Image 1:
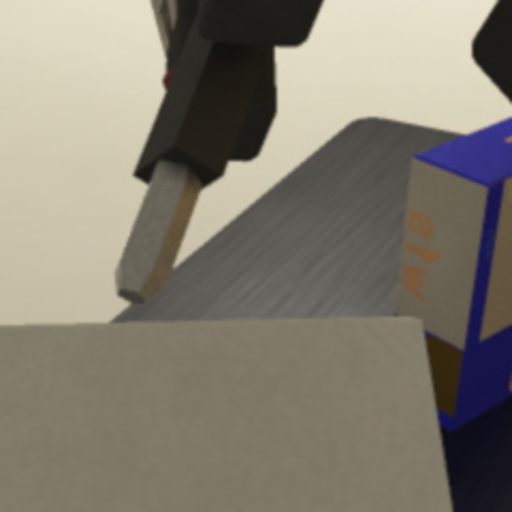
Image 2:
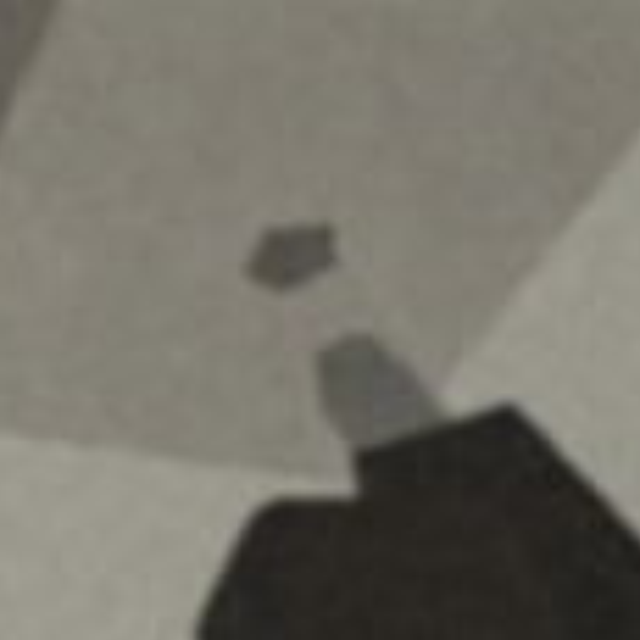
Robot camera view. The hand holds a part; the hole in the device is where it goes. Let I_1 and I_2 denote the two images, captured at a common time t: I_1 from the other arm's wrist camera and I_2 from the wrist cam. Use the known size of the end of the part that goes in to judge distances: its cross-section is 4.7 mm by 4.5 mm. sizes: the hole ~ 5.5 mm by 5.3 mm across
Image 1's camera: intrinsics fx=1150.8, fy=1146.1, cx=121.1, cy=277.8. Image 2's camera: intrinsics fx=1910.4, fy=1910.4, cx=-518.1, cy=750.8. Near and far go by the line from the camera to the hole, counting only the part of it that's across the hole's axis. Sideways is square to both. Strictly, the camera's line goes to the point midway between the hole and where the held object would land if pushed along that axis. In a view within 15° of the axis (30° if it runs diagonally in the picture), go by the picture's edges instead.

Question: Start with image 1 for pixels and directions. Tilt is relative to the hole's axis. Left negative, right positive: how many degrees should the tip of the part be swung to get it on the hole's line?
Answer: 20°
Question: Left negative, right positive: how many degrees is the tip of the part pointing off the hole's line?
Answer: -20°
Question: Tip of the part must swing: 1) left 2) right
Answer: 2
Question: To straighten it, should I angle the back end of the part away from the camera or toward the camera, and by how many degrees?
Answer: Away from the camera, 2 degrees
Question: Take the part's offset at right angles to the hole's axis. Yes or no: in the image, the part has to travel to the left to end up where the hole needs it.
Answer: Yes
